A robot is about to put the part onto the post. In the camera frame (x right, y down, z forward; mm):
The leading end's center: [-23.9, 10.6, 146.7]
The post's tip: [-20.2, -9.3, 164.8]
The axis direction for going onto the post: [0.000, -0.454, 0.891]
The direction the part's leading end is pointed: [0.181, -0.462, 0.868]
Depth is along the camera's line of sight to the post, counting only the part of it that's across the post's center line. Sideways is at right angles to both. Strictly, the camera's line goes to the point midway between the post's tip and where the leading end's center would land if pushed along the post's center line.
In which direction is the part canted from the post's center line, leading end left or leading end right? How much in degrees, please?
9.7° right

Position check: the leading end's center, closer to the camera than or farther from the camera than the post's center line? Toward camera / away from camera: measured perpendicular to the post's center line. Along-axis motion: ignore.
Farther

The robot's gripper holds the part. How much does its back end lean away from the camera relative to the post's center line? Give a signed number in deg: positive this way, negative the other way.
4.0

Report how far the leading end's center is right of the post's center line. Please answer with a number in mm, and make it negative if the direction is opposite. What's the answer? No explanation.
-0.7
